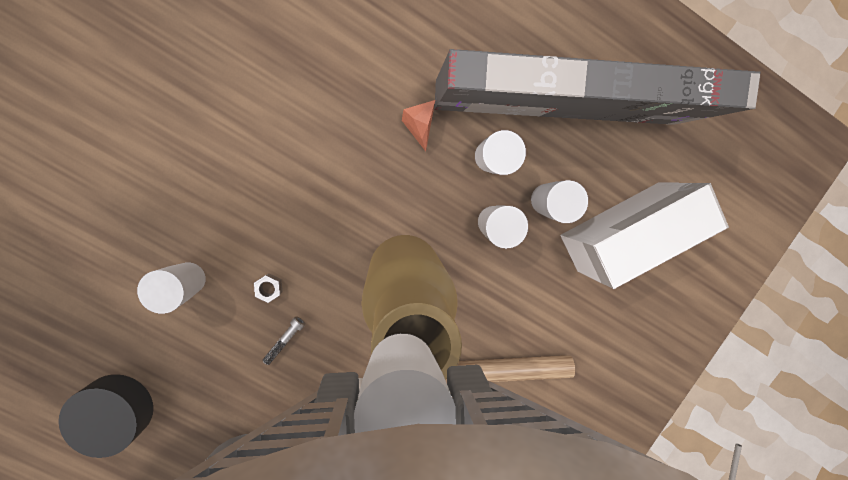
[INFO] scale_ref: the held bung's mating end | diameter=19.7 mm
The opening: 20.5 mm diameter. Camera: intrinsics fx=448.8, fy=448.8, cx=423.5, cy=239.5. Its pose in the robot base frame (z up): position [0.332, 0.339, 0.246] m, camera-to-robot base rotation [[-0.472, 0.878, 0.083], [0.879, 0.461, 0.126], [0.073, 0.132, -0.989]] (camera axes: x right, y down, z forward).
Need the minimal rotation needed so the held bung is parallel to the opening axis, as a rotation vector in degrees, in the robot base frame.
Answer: [-1, 2, 0]

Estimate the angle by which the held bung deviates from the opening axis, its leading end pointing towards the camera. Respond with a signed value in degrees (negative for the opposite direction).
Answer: -3

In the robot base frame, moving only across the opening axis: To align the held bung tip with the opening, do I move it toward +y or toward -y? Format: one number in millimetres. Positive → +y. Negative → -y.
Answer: 4.3

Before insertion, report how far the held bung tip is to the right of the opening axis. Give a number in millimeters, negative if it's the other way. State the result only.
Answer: -4.7

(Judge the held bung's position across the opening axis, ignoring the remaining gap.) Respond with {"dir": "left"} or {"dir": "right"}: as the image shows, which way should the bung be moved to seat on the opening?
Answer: {"dir": "right"}

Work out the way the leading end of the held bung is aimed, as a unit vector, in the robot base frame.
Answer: [0.04, 0.02, -1.00]

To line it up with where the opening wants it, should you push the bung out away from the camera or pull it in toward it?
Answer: Push out

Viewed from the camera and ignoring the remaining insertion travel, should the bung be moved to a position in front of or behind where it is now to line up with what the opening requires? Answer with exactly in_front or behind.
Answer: behind

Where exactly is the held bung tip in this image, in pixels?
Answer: x=401, y=365

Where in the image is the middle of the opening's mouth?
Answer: x=416, y=347

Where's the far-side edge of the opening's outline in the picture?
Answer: x=420, y=380

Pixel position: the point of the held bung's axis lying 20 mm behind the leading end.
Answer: x=404, y=397

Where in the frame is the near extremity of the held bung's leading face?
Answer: x=398, y=334

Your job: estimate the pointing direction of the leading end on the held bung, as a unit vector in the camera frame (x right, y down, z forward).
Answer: [-0.07, -0.09, 0.99]

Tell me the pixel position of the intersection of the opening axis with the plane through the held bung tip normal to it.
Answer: x=419, y=365

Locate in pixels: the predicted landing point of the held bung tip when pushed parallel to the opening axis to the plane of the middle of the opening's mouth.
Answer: x=400, y=347
